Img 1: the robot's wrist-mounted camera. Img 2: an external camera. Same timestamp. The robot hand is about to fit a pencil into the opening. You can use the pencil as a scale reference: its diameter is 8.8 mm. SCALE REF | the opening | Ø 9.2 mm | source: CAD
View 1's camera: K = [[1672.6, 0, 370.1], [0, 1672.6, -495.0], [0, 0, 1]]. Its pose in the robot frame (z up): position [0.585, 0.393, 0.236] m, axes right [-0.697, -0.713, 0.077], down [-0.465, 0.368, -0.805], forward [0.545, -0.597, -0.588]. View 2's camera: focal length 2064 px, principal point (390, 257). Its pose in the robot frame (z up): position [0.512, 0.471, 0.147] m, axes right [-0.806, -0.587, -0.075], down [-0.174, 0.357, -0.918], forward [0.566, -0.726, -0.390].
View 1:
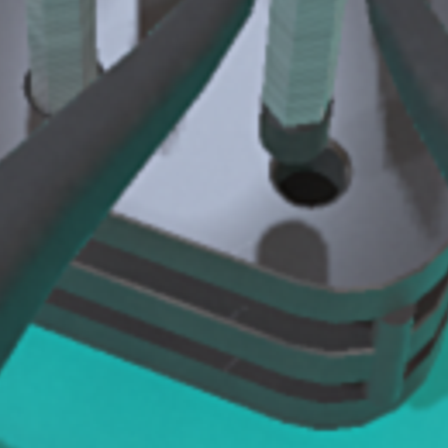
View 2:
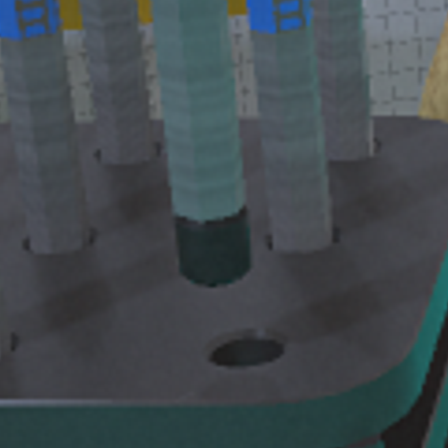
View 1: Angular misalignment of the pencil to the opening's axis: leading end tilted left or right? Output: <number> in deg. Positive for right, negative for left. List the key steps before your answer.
Leading end at (293, 135)
20 mm back along its center line: (303, 41)
If it were straight, that would be at (301, 34)
The difference has a component of 2.6 px right
At about 8.61 px/mm, that's 2.6 / 8.61 = 0.3 mm
Its top leans asin(0.3 / 20) = 1° that way, so its leading end points left
Answer: -1
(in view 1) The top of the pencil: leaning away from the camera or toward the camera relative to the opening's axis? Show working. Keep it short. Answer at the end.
Leading end at (293, 135)
20 mm back along its center line: (303, 41)
If it were straight, that would be at (301, 34)
The difference has a component of 6.4 px toward the camera
At about 7.3 px/mm, that's 6.4 / 7.3 = 0.9 mm
Its top leans asin(0.9 / 20) = 3° that way, so its leading end points away from the camera
Answer: toward
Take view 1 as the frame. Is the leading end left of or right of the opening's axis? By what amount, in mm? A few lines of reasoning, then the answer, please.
Leading end at (293, 135), opening at (310, 170)
Gap along the axis ≈ 11.3 mm
Pushed straight in, it lands at (288, 187)
Its miss has a component of 20.1 px left
Scale that way ≈ 7.81 px/mm
Offset = 20.1 / 7.81 = 2.6 mm
Answer: left, 2.6 mm
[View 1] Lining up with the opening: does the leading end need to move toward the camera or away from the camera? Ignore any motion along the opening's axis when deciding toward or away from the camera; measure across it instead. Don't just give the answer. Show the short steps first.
View 1: leading end at (293, 135), opening at (310, 170)
View 2: leading end at (216, 274), opening at (246, 347)
Let g be the gap along the axis, d the offset away from view 1's camera, and s the offset to the right in view 1
s ≈ -2.6 mm
In view 1 it looks 3.8 mm out along the axis: 0.53 g + 0.85 d + 0.01 s = 3.8
In view 2 it looks 9.1 mm out along the axis: 0.91 g + 0.42 d = 9.1
Solving: g = 11.1 mm, d = -2.4 mm
Answer: away
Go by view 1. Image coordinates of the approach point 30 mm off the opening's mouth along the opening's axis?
(324, 24)
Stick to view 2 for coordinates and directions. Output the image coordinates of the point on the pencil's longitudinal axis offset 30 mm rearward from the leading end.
(192, 35)
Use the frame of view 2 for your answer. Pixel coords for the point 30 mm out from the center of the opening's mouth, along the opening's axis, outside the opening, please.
(220, 116)
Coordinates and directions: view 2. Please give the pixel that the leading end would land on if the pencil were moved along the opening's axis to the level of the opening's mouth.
(226, 359)
